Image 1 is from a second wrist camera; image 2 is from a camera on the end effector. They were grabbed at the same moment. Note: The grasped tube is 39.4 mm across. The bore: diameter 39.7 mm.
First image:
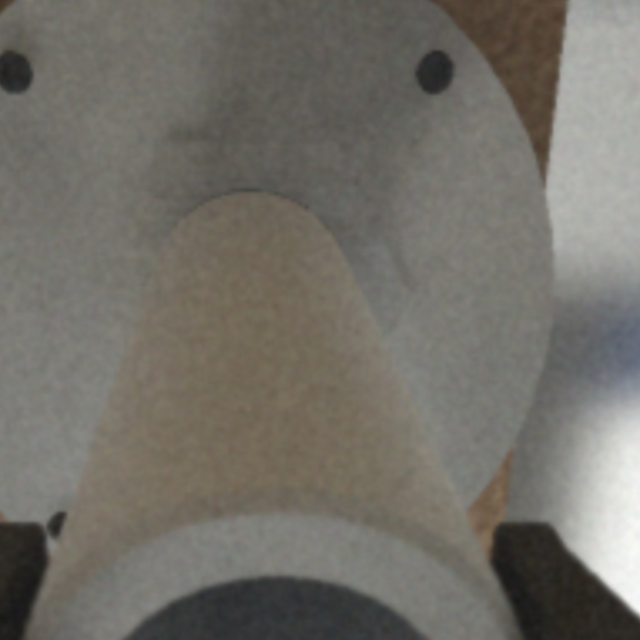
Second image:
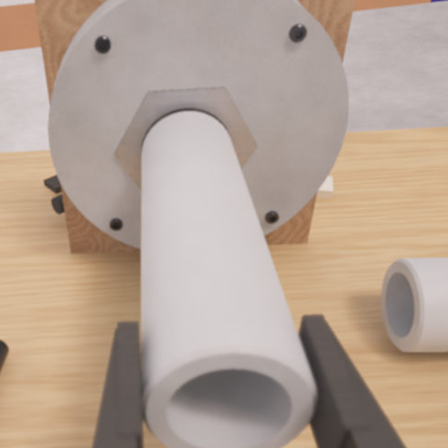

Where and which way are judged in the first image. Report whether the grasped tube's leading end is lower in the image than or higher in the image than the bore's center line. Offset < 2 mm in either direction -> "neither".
neither
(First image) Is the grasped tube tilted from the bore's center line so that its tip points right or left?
left
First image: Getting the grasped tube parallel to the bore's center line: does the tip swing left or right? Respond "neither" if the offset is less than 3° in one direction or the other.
neither
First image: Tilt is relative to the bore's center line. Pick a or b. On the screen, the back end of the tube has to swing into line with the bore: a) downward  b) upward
b
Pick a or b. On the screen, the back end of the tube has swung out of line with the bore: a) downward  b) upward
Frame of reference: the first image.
a
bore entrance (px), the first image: [251, 300]
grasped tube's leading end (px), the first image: [251, 303]
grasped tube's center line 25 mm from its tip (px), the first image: [252, 337]
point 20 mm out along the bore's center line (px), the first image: [250, 318]
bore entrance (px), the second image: [185, 150]
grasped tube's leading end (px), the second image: [186, 155]
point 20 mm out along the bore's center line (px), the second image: [190, 173]
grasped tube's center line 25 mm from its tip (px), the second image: [190, 181]
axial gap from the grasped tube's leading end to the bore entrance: 4.3 mm
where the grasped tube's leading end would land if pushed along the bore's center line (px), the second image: [185, 150]
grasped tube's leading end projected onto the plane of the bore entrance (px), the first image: [251, 300]
